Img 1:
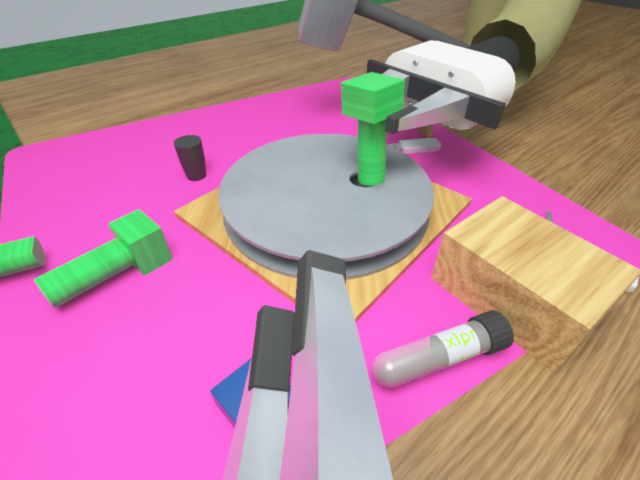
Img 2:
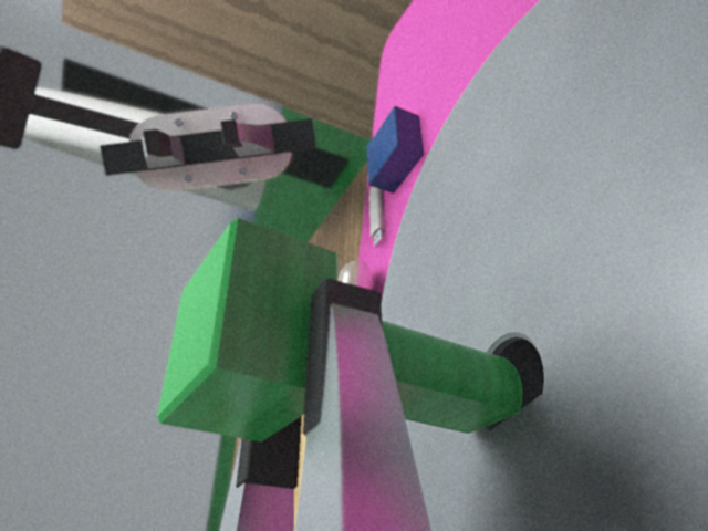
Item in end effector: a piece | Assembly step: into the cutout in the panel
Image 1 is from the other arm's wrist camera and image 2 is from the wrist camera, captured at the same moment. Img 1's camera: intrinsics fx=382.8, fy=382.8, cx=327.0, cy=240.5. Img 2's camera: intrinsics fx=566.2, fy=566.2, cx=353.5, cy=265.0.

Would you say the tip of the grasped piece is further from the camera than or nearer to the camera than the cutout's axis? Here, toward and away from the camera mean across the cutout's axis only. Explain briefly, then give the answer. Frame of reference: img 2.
Img 2: tip at (489, 399), cutout at (507, 383)
Img 1: tip at (371, 178), cutout at (364, 178)
Let g be the gap along the axis, d the offset away from img 2's camera, and s the offset downward in img 2
s ≈ 4.7 mm
In img 2 it looks 3.6 mm out along the axis: 0.79 g + 0.61 d - 0.01 s = 3.6
In img 1 it looks -0.1 mm out along the axis: 0.84 g - 0.51 d + 0.2 s = -0.1
Solving: g = 1.3 mm, d = 4.2 mm
=> further

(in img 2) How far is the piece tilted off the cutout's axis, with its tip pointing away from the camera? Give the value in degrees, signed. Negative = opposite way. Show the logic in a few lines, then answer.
Tip at (489, 399)
50 mm back along its center line: (314, 353)
If it were straight, that would be at (304, 359)
The difference has a component of 7.2 px nearer to the camera
At about 1.46 px/mm, that's 7.2 / 1.46 = 4.9 mm
Its rear end leans asin(4.9 / 50) = 6° that way, so its tip points further from the camera
=> 6

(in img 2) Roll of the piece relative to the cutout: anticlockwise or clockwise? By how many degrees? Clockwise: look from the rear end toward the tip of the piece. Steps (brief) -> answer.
Across its tip, its midline runs from (484, 367) to (494, 433)
Matched to the cutout, that would run from (482, 368) to (497, 431)
So it's rolled about 6° clockwise
=> clockwise, 6°

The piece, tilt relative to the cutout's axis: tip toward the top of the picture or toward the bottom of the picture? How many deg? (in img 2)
down, 2°

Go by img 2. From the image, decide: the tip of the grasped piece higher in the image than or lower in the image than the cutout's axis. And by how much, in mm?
lower, 4.7 mm

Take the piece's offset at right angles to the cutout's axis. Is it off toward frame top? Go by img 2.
No
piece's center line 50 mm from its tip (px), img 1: (372, 118)
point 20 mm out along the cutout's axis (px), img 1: (366, 156)
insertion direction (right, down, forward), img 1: [0.00, 0.73, 0.68]
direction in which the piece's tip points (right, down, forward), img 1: [0.06, 0.79, 0.61]
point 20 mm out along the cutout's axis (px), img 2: (438, 368)
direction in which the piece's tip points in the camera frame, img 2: [0.85, 0.30, 0.43]
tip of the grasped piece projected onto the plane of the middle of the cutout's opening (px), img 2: (493, 400)
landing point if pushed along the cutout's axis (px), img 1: (371, 180)

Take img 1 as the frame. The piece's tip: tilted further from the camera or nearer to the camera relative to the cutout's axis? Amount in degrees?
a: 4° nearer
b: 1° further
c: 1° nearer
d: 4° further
a

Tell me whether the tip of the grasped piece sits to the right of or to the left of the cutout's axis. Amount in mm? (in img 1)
right, 5.9 mm

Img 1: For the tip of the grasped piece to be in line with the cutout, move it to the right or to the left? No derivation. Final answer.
left
